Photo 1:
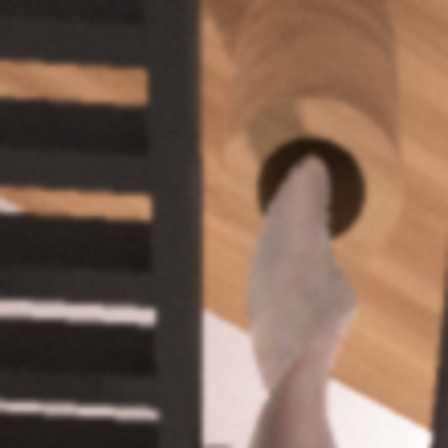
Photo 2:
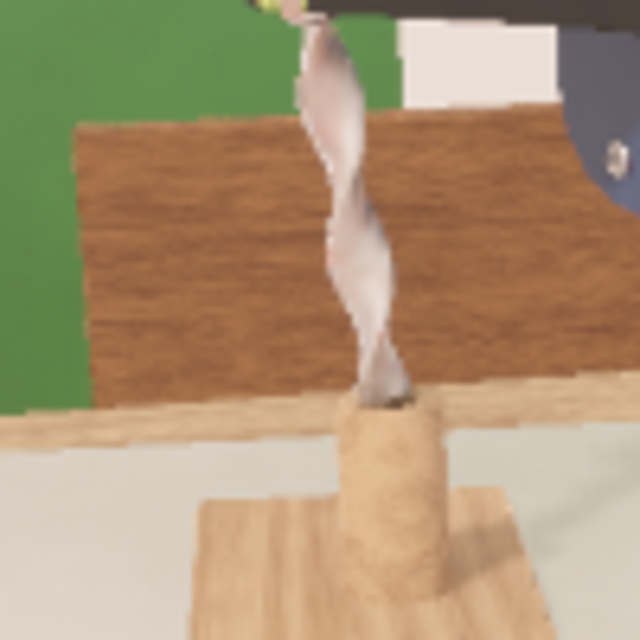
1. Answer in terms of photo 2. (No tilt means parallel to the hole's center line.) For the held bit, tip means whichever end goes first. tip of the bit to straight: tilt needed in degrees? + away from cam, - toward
-6°

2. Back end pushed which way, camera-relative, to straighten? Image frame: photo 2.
Away from the camera.

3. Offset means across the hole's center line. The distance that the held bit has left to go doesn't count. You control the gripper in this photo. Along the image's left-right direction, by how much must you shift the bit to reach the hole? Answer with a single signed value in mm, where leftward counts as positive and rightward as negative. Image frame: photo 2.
-0.8 mm

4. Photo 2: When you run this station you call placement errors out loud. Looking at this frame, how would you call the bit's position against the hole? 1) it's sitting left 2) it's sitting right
1

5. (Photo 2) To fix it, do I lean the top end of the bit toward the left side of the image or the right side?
Right side
